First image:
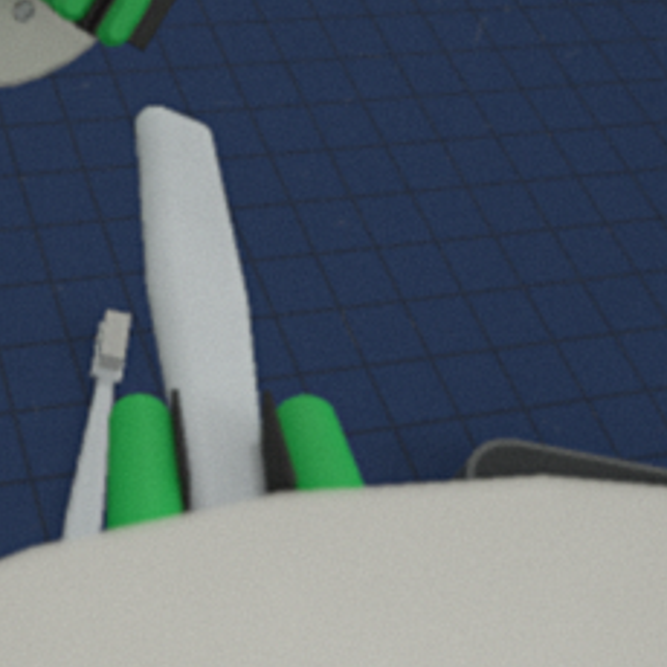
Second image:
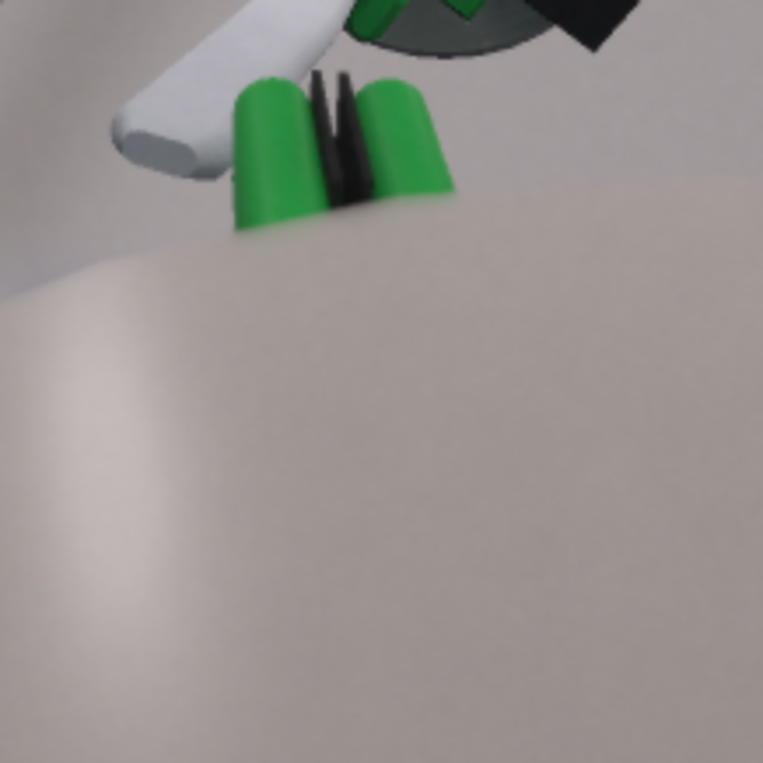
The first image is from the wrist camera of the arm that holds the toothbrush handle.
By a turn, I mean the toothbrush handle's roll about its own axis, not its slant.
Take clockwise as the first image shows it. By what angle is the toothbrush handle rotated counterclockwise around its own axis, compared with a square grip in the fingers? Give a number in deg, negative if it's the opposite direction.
-23

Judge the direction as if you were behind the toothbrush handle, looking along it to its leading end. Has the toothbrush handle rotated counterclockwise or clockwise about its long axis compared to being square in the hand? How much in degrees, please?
clockwise, 23°

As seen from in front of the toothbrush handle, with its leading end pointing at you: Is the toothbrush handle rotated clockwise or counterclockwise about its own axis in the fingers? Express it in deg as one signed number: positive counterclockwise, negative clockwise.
23

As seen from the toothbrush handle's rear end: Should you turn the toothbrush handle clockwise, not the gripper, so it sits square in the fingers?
no

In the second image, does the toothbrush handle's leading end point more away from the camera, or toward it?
toward
